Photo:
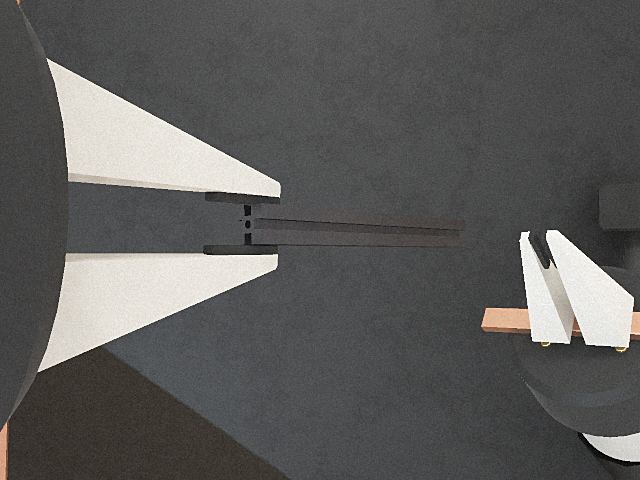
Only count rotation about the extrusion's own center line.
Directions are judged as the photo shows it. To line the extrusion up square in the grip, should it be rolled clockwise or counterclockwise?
clockwise

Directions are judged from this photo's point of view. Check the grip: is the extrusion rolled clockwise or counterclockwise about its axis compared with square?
counterclockwise

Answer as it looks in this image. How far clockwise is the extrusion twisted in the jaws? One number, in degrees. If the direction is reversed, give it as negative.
-4.6
